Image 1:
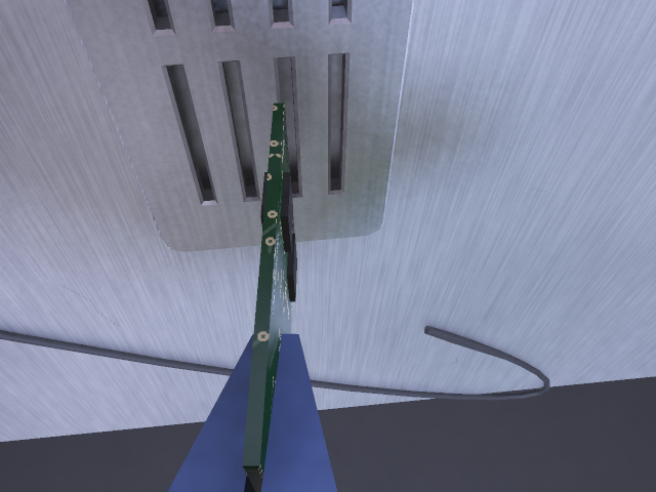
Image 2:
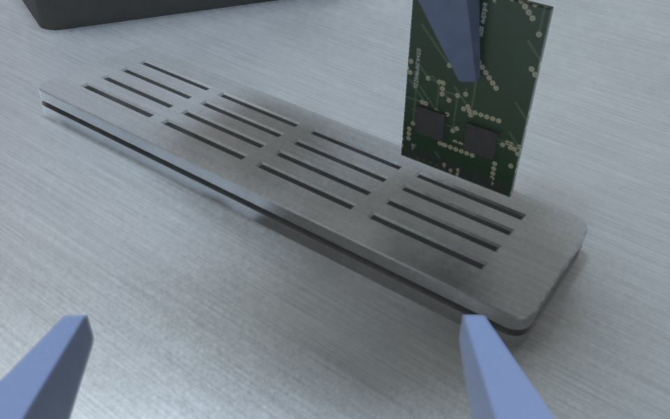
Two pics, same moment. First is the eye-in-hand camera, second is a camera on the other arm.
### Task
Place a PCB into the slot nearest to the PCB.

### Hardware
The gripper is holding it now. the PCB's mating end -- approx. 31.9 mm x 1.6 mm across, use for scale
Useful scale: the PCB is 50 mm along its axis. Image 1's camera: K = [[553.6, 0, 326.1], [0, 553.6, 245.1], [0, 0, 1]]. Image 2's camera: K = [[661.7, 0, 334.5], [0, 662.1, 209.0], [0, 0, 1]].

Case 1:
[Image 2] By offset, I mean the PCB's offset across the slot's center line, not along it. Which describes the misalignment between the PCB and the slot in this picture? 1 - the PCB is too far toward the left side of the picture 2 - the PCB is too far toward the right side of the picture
1
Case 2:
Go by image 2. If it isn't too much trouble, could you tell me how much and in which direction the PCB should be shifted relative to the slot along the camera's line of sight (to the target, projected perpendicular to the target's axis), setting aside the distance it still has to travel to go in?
1 mm away from the camera
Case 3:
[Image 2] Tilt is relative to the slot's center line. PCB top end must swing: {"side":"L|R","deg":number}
{"side":"R","deg":3}
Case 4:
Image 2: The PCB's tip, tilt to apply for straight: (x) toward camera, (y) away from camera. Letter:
x
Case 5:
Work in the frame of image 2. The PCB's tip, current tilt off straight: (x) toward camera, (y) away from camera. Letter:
y
